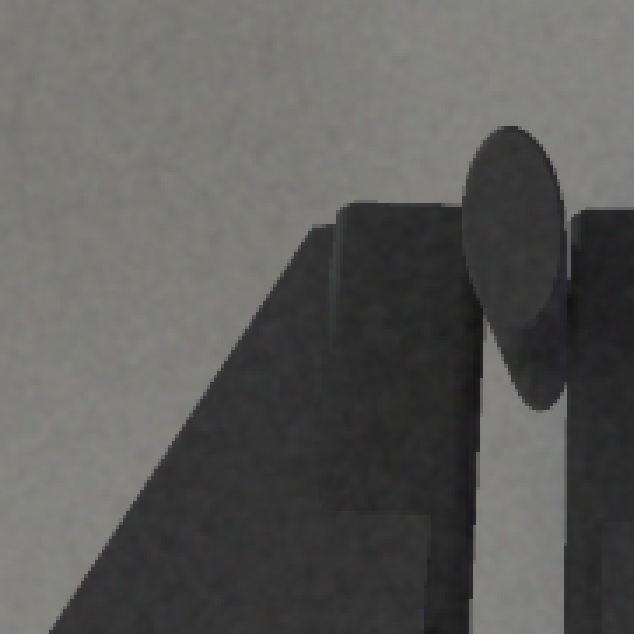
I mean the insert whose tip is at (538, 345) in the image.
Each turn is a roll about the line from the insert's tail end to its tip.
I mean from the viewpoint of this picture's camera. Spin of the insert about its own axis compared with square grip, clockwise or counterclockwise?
counterclockwise
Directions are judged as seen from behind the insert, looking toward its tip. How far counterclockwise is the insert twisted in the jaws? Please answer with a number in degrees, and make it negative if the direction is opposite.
4
